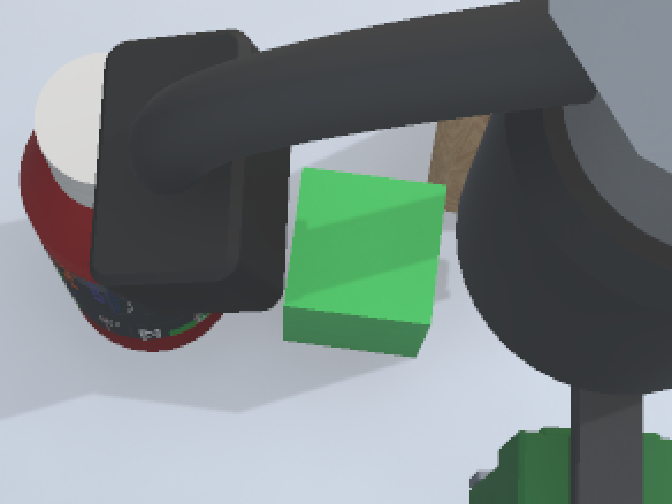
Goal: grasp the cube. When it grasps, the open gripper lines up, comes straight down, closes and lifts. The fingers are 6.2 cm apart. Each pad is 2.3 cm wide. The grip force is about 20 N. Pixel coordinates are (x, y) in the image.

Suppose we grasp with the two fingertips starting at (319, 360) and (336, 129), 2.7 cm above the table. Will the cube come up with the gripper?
Yes.
